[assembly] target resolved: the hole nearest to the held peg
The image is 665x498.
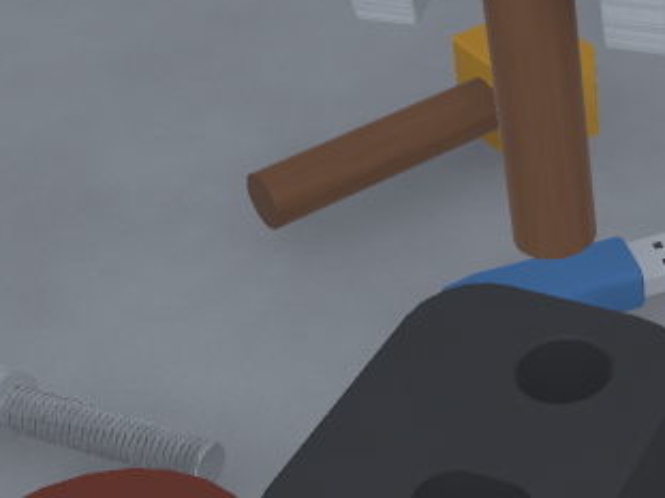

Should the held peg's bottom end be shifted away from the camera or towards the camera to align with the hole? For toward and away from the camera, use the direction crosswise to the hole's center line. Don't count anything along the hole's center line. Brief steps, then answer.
Tip at (555, 233), hole at (563, 368)
Gap along the axis ≈ 29.7 mm
Pushed straight in, it lands at (567, 387)
Its miss has a component of 19.0 px towards the camera
Scale that way ≈ 4.43 px/mm
Offset = 19.0 / 4.43 = 4.3 mm
Final answer: Away
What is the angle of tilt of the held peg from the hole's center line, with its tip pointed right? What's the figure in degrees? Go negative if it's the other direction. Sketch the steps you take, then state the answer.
Tip at (555, 233)
30 mm back along its center line: (535, 55)
If it were straight, that would be at (540, 55)
The difference has a component of 5.4 px left
At about 7.66 px/mm, that's 5.4 / 7.66 = 0.7 mm
Its top leans asin(0.7 / 30) = 1° that way, so its tip points right
Final answer: 1
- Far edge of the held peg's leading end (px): (553, 208)
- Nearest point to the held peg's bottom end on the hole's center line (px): (550, 215)
